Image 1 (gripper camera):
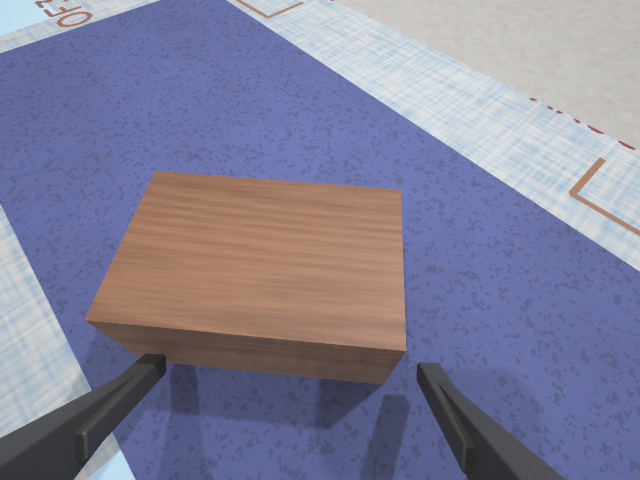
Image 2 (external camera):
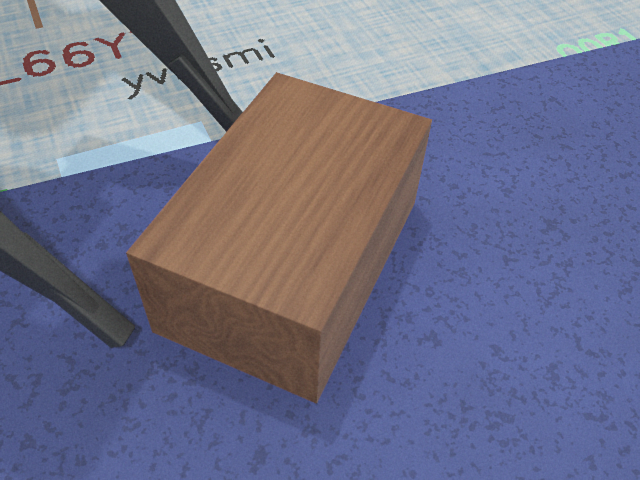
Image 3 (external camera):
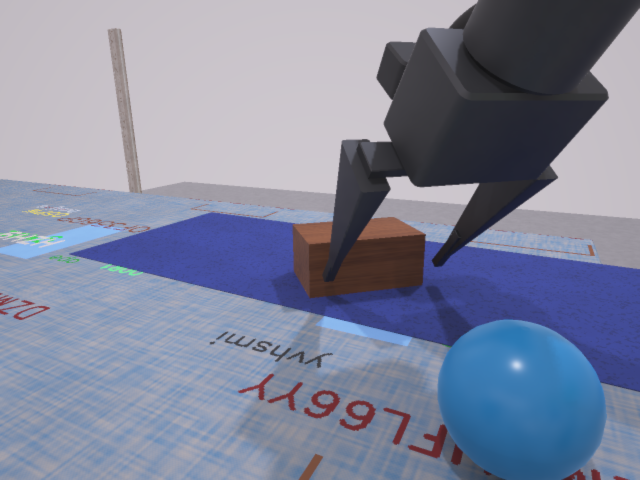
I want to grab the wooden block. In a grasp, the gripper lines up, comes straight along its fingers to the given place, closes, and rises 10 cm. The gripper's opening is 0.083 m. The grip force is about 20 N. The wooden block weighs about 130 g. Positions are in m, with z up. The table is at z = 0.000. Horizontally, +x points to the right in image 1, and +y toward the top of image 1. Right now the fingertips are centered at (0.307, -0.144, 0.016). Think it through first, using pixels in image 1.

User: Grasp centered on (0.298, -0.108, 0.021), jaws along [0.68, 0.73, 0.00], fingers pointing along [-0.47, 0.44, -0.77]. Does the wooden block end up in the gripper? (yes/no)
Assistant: Open fingertips: (178, 346) and (343, 204)
Their height above the table: 0.021 m
Way in: a finger hits the wooden block at (400, 191).
Answer: no
